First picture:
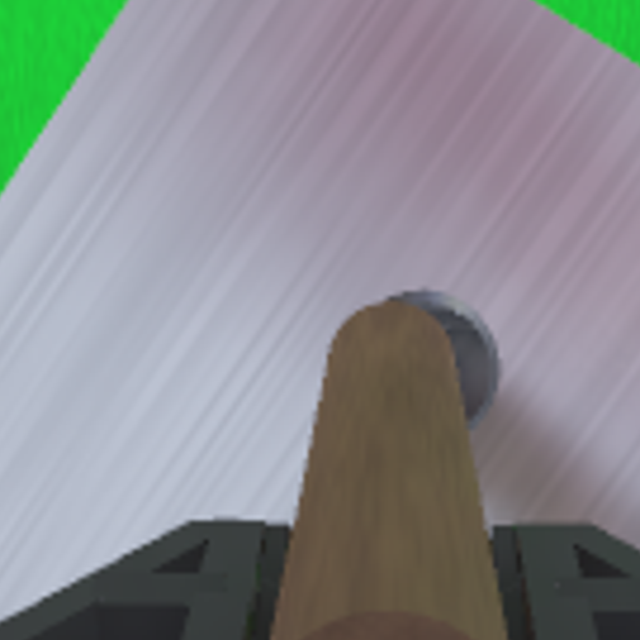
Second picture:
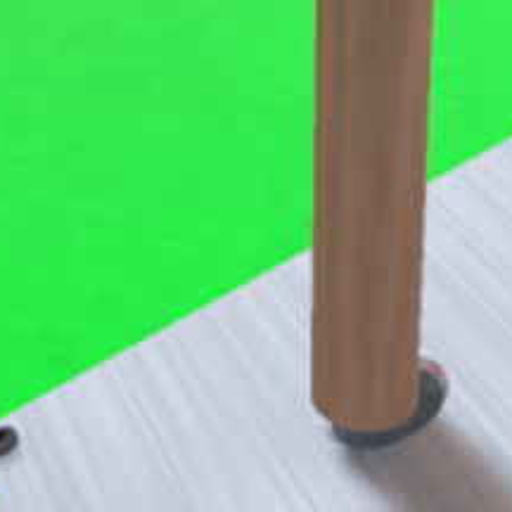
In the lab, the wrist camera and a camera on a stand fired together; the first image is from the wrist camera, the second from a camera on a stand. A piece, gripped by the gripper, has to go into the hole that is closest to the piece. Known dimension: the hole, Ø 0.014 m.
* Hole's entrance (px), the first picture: x=419, y=370
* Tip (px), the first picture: x=390, y=364
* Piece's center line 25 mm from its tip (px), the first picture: x=390, y=421
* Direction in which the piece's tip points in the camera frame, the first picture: [0.06, -0.22, 0.97]
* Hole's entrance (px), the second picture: x=383, y=400
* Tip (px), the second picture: x=363, y=397
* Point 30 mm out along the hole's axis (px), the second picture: x=289, y=196
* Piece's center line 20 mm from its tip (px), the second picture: x=367, y=250
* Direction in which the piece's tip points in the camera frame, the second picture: [0.04, 0.92, 0.39]
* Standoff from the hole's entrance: 2.4 mm
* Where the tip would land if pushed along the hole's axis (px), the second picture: x=371, y=413
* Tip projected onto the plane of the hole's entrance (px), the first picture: x=396, y=367
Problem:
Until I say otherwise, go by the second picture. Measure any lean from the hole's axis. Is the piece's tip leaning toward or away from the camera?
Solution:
It's leaning away from the camera.
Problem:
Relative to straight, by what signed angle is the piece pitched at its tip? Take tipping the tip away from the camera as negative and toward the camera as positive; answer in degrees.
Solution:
-4°
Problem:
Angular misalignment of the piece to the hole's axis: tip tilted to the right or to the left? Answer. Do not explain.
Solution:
Left
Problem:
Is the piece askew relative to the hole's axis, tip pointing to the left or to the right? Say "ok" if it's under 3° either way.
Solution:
Left
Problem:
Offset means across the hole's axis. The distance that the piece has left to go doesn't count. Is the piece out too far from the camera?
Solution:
No
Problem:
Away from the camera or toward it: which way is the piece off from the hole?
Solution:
toward
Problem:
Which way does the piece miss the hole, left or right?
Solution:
left
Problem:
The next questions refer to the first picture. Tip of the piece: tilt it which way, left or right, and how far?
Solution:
13° to the right
